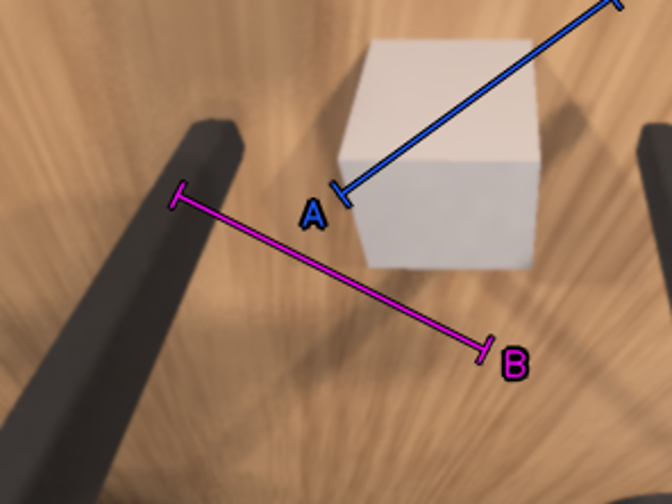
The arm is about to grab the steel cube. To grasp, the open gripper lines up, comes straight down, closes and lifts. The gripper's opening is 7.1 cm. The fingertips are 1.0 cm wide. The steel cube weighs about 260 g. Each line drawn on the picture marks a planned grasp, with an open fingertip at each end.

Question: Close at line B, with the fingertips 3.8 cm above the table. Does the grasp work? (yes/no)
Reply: no
